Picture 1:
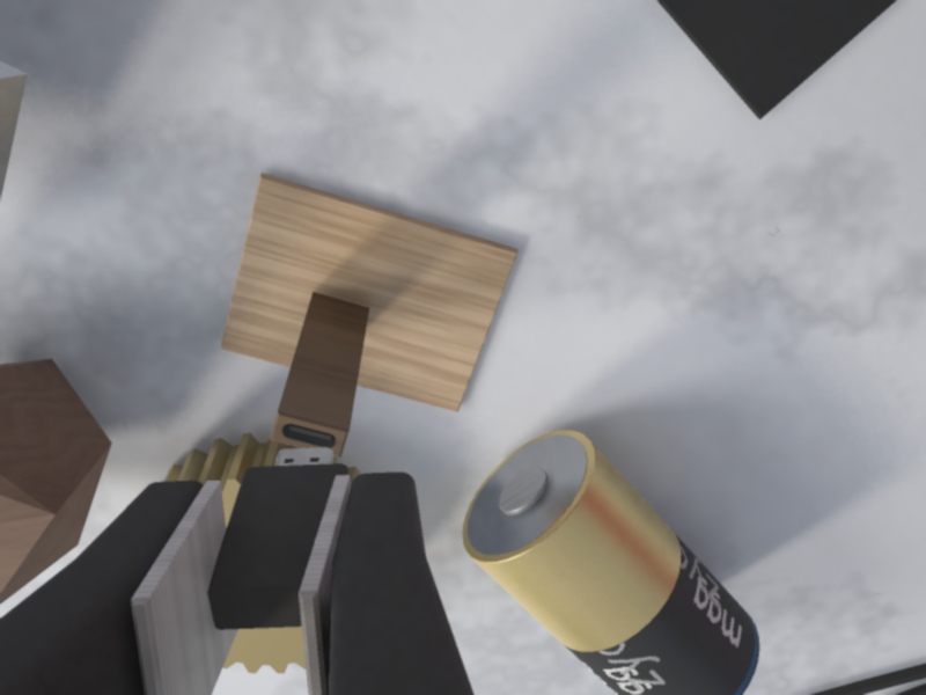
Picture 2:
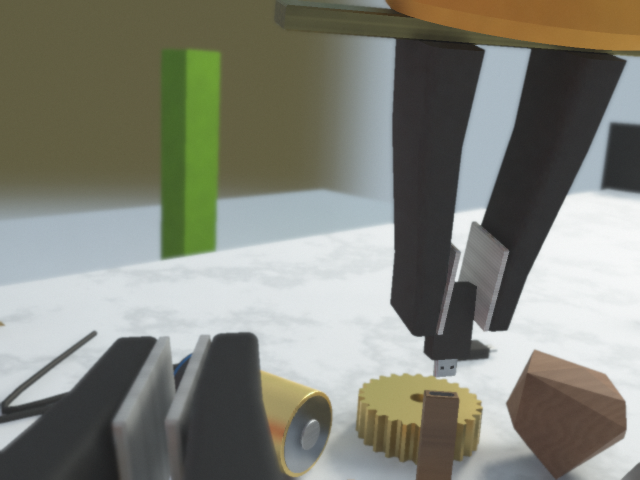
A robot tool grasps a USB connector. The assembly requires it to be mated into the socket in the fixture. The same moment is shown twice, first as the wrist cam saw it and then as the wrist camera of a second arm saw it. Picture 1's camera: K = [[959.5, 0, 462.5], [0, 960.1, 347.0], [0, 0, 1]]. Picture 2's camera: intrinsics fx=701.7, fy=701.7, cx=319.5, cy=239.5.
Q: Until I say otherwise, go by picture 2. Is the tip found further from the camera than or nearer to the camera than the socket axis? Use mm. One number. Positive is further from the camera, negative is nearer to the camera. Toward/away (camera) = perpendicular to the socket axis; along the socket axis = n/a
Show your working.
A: Picture 2: tip at (444, 375), socket at (441, 394)
Picture 1: tip at (305, 454), socket at (309, 436)
Let g be the gap along the axis, d the offset away from picture 2's camera, and s the offset to the right in picture 2
s ≈ 0.3 mm
In picture 2 it looks 6.1 mm out along the axis: 0.91 g + 0.41 d = 6.1
In picture 1 it looks 2.7 mm out along the axis: 0.57 g + 0.81 d - 0.18 s = 2.7
Solving: g = 7.6 mm, d = -1.9 mm
=> -1.9
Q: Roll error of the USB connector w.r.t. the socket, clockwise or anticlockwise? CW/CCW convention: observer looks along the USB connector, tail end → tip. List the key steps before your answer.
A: Across its tip, its midline runs from (433, 376) to (455, 374)
Matched to the socket, that would run from (432, 374) to (456, 376)
So it's rolled about 20° anticlockwise
=> anticlockwise
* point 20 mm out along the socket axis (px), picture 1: (290, 517)
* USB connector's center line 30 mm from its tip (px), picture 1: (272, 598)
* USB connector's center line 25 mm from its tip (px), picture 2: (451, 303)
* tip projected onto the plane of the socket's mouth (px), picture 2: (442, 396)
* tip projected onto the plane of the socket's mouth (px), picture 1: (312, 426)
